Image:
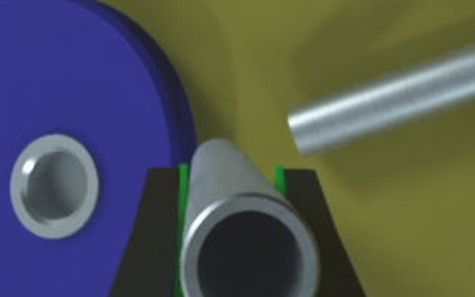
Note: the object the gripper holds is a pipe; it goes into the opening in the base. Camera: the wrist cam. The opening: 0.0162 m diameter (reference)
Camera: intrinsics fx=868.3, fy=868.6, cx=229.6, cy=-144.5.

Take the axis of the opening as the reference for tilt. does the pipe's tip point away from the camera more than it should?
yes
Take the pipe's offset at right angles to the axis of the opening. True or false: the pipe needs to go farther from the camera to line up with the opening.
True
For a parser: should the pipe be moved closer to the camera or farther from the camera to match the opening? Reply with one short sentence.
It should be moved farther from the camera.
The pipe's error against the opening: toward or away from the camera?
Toward
